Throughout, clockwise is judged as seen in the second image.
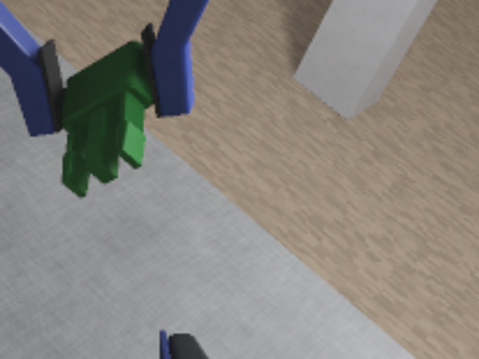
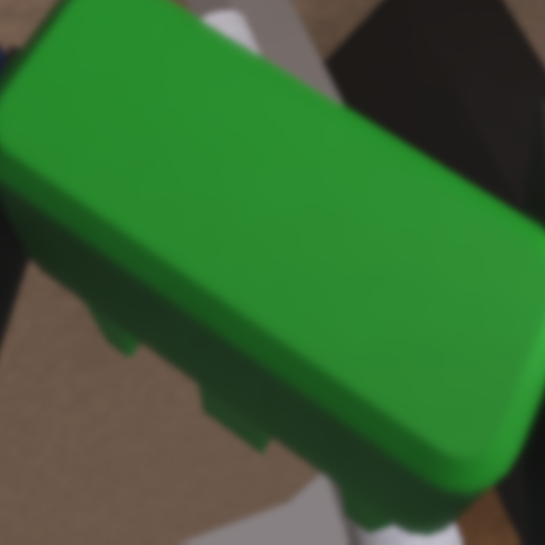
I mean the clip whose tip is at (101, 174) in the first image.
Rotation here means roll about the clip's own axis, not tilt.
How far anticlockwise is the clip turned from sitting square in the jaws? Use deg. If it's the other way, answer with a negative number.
-25
